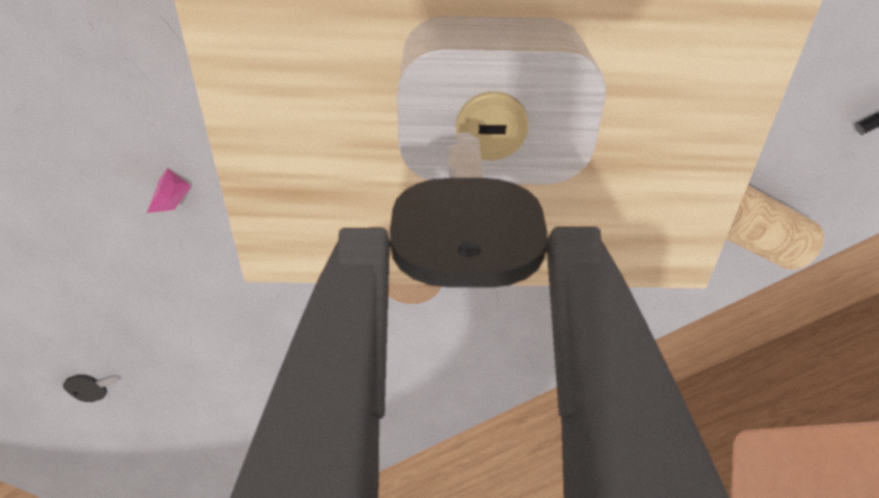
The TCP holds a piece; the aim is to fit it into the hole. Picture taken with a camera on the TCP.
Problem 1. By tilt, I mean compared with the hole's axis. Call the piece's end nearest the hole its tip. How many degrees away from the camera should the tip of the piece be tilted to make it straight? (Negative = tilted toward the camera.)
2°
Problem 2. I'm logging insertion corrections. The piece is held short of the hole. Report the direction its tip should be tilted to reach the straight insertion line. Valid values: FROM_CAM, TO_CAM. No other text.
FROM_CAM
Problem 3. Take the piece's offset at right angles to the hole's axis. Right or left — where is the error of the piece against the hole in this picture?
Left
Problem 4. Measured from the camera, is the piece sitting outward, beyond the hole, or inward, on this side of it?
Inward
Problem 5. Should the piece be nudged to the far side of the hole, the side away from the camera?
Yes
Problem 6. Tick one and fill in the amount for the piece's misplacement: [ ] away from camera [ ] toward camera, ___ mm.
Toward camera, 7 mm
